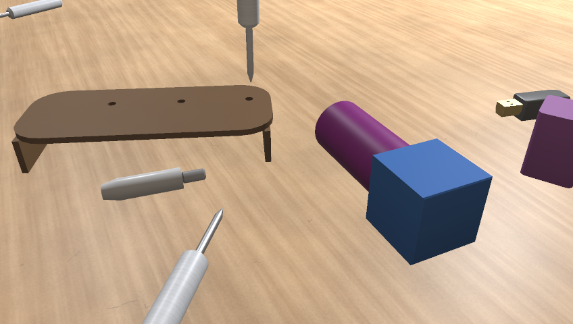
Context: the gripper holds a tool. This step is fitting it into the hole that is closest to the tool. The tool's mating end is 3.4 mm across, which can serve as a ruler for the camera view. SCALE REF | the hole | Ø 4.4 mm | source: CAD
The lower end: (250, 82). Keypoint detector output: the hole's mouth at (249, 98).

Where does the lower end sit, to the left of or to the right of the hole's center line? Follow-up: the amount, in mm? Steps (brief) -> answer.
Lower end at (250, 82), hole at (249, 98)
Gap along the axis ≈ 9.5 mm
Pushed straight in, it lands at (251, 98)
Its miss has a component of 2.5 px right
Scale that way ≈ 1.86 px/mm
Offset = 2.5 / 1.86 = 1.3 mm
Answer: 1.3 mm right
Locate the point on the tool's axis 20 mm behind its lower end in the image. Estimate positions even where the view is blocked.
(249, 45)
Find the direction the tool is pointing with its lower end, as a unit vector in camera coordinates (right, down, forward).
[-0.01, 0.85, 0.53]
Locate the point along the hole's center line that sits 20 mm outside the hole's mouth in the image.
(247, 63)
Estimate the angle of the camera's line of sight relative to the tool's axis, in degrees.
67
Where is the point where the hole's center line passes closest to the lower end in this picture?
(248, 82)
